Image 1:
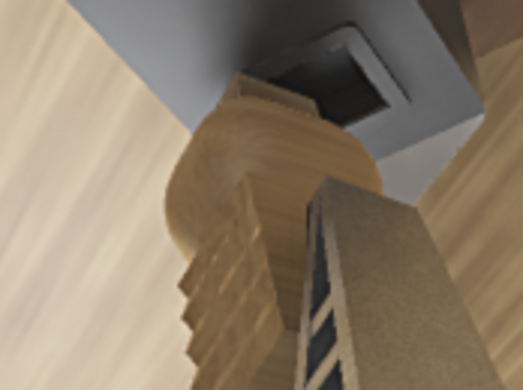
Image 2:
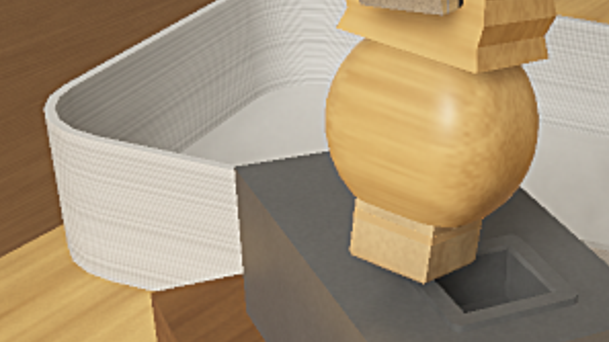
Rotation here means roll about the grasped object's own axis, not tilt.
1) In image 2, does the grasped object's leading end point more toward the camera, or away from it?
Away

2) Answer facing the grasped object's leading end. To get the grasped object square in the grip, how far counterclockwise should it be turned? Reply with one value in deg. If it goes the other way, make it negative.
-4

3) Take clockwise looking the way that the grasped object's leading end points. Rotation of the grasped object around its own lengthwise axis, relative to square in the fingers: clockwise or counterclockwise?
Clockwise
